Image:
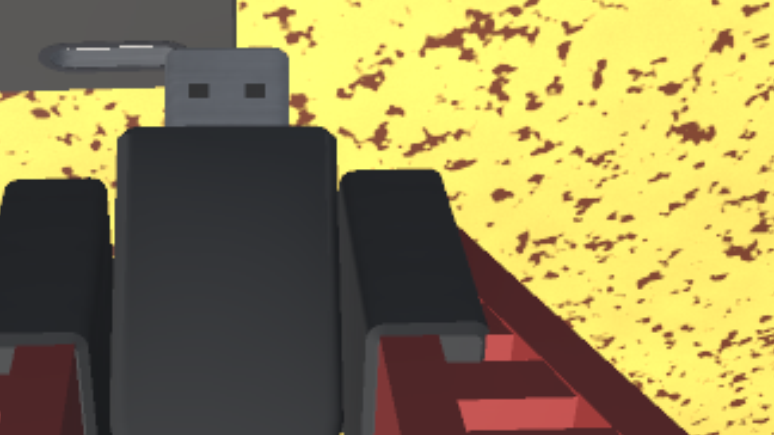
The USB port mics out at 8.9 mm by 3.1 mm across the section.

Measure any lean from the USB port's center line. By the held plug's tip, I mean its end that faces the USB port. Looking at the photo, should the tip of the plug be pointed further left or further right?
It should be pointed further left.
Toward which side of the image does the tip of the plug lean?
Right
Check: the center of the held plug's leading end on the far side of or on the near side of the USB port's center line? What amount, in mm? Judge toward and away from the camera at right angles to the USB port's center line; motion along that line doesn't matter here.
near side, 0.8 mm
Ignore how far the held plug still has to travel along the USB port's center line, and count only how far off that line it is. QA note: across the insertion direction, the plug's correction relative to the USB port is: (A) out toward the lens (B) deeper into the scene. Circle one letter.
B
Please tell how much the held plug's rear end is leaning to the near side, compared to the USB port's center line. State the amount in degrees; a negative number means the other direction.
2
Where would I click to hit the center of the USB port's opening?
[115, 56]
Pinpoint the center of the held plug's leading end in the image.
[227, 54]
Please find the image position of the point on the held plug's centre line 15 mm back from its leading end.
[226, 265]
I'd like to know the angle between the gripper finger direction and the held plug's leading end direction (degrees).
39°
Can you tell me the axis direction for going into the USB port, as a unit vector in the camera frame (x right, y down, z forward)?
[-0.02, -0.97, 0.24]
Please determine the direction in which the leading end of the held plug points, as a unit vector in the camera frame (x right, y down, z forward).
[0.00, -0.96, 0.28]
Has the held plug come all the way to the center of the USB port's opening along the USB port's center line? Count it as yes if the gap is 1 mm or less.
yes
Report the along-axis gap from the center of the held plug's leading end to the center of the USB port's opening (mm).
0.3 mm
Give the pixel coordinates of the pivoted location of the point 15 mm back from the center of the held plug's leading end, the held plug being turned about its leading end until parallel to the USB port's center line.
[232, 268]
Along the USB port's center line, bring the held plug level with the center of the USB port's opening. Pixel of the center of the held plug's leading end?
[226, 50]
